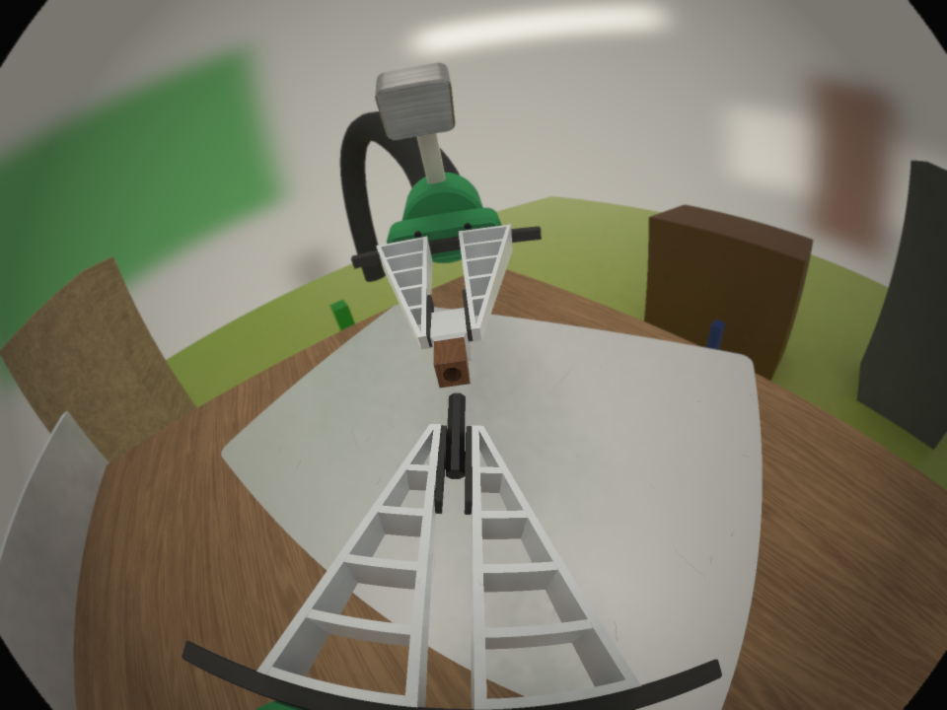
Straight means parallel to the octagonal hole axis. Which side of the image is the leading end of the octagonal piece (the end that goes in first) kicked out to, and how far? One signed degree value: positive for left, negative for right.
-4°

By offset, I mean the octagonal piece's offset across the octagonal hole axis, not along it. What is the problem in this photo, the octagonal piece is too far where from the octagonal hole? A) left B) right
B

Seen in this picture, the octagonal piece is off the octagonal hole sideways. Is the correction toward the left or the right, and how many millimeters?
Toward the left, 2 mm

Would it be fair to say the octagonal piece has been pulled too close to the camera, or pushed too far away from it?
pushed

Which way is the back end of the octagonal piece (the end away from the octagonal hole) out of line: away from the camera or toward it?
Away from the camera

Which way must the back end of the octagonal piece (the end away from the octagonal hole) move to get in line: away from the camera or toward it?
Toward it

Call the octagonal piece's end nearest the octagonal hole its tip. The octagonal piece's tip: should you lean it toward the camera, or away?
away
